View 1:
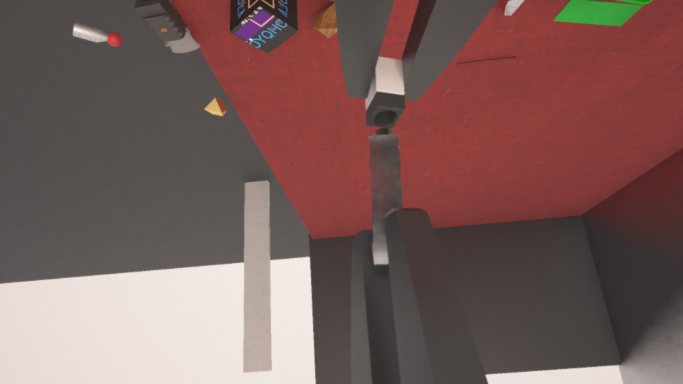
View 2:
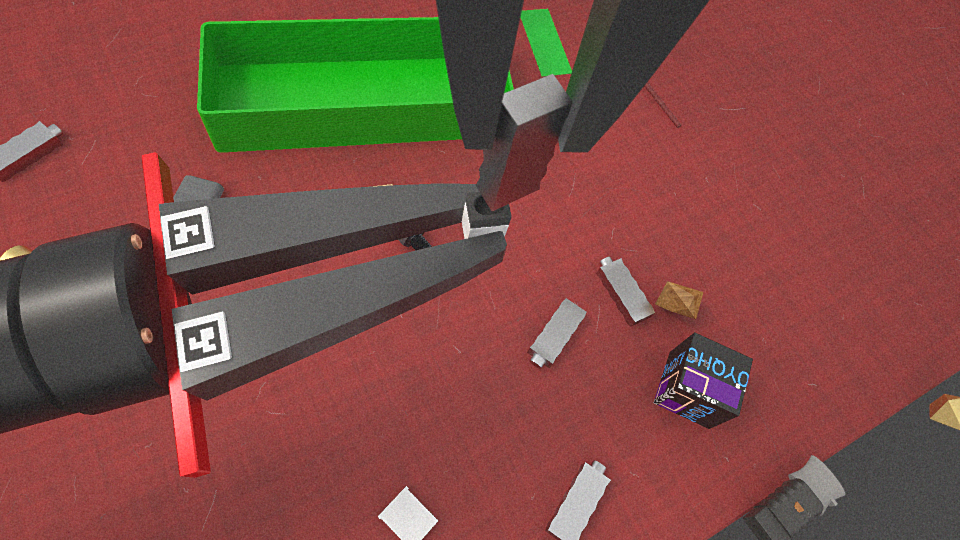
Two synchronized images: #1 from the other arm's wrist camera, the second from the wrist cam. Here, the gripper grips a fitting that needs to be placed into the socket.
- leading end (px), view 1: (383, 134)
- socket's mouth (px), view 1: (385, 118)
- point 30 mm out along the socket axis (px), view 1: (388, 188)
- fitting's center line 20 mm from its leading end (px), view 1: (385, 179)
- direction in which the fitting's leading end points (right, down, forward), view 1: [-0.01, -0.93, 0.38]
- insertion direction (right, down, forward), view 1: [-0.01, -0.93, 0.38]
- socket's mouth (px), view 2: (489, 204)
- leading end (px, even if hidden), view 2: (505, 195)
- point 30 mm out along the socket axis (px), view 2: (501, 159)
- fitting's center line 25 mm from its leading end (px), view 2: (517, 157)
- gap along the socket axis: 4 mm
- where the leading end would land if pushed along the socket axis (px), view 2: (503, 200)
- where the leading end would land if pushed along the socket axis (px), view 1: (383, 125)

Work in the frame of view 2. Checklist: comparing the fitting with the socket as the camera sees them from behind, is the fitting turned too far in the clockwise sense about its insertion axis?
No

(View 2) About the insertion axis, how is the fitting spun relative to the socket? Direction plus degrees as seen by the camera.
CCW 20°

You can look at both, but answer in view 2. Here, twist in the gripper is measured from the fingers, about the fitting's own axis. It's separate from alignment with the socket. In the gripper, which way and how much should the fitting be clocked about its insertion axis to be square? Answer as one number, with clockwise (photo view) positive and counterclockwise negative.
28°

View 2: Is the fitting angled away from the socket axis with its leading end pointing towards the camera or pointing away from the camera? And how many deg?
0 degrees

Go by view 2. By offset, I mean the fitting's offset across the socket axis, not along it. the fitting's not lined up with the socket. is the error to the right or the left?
to the right

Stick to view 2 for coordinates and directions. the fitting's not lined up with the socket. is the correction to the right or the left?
to the left

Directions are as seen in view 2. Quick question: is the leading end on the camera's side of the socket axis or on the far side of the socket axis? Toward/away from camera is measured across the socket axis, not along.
far side

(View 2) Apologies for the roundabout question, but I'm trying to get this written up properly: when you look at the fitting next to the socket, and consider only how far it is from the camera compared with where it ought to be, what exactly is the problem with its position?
It's too far from the camera

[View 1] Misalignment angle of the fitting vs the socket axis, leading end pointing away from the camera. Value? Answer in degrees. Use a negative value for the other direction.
0

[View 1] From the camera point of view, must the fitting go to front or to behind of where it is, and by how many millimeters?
To front, 5 mm

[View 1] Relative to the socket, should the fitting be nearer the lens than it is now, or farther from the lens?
Nearer
